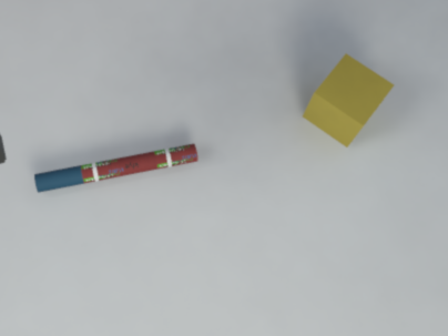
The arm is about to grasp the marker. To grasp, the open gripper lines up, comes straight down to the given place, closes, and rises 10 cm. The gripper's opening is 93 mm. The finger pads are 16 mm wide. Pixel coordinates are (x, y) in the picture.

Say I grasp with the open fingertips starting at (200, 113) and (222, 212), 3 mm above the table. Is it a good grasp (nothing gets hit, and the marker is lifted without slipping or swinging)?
No.
